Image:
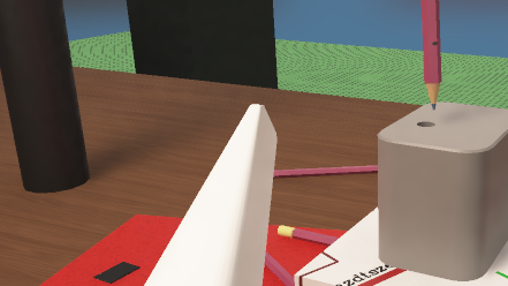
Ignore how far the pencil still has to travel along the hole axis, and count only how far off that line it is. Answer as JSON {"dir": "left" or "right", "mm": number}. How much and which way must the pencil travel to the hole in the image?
{"dir": "left", "mm": 3.2}
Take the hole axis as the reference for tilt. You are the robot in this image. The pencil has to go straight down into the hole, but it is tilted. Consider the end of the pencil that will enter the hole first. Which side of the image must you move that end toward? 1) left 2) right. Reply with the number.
1
